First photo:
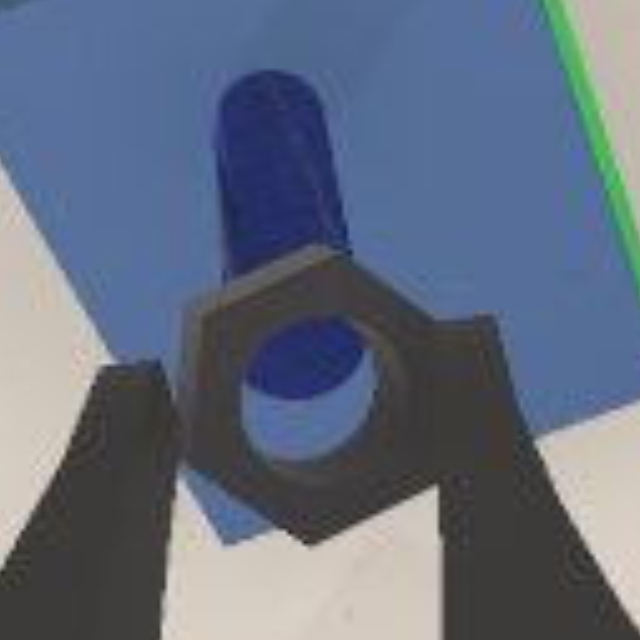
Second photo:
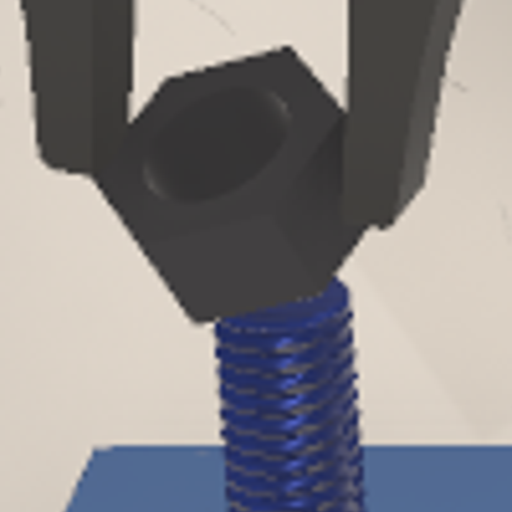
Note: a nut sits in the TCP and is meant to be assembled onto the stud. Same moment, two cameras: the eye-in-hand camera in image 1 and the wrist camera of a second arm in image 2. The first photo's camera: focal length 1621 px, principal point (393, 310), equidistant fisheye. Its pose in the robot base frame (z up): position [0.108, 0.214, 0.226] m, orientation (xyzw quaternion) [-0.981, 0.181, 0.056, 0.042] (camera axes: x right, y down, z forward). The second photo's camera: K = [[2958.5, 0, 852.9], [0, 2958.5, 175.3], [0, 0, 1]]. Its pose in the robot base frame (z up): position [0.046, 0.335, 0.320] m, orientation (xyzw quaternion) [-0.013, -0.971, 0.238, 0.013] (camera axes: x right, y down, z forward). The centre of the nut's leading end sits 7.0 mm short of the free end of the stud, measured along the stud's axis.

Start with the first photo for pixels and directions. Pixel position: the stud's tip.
(297, 348)

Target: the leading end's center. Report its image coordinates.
(297, 382)

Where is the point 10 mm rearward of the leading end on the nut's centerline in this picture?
(324, 400)

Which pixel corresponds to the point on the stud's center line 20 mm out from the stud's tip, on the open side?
(317, 505)

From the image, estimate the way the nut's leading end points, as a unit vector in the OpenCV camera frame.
[-0.25, -0.10, 0.96]

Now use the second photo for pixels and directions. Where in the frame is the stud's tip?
(281, 294)

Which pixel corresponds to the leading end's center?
(269, 226)

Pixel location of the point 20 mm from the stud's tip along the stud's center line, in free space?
(264, 71)

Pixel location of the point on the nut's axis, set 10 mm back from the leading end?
(217, 145)

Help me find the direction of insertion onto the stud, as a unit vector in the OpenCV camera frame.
[0.00, 0.93, 0.38]

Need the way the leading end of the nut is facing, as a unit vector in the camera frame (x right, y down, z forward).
[0.28, 0.66, 0.69]

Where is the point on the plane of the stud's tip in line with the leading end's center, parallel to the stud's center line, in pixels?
(275, 303)

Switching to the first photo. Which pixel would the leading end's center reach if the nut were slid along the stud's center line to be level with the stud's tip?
(291, 332)

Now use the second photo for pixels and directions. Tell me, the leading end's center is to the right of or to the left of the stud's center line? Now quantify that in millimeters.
0.5 mm left

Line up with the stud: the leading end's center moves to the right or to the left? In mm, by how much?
0.5 mm right

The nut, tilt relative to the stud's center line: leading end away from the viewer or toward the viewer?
Away

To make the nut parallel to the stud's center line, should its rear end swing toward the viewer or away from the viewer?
Away

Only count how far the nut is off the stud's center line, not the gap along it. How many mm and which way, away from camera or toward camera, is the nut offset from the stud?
1.7 mm toward the camera.

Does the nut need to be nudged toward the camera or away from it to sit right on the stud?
Away from it

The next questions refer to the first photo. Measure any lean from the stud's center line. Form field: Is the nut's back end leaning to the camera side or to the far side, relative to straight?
The back end leans 27° to the camera side.

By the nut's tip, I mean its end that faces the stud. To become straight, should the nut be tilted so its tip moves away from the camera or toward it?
It should be tilted so its tip moves toward the camera.

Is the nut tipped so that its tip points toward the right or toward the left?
Its tip points toward the left.

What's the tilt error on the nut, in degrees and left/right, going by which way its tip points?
10° left
